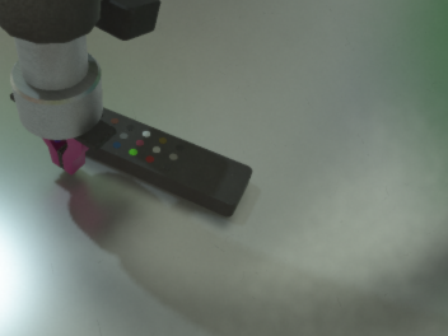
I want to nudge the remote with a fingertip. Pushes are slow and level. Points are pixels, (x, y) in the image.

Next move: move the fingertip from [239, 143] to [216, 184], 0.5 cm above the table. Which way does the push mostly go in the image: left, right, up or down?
down

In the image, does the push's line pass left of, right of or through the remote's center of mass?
Right of it

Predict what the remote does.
It slides, and turns clockwise by about 15° (seen from above).
